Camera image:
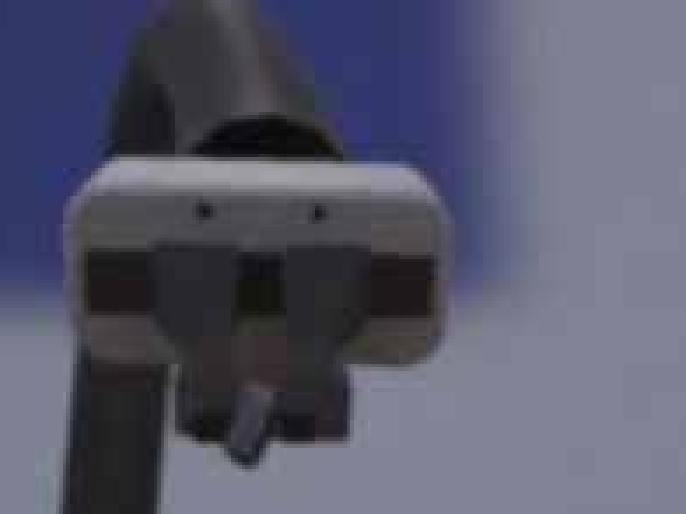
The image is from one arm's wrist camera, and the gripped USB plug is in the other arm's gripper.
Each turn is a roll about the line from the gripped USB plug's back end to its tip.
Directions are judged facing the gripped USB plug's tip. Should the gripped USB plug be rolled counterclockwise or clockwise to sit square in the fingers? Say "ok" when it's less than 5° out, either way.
Counterclockwise

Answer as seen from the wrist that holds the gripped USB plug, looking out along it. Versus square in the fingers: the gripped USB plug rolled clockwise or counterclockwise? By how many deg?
Counterclockwise, 23°

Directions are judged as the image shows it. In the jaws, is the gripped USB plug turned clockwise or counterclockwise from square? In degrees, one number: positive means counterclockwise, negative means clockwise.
-23

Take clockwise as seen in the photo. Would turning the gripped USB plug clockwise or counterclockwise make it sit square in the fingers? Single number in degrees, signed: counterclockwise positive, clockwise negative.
23
